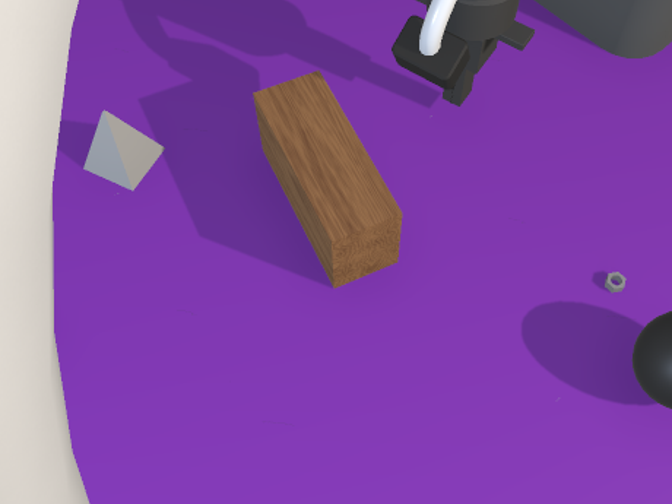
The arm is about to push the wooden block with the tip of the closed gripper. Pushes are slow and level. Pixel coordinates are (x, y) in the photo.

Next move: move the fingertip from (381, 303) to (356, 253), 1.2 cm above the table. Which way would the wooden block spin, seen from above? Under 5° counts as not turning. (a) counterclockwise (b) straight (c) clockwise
b
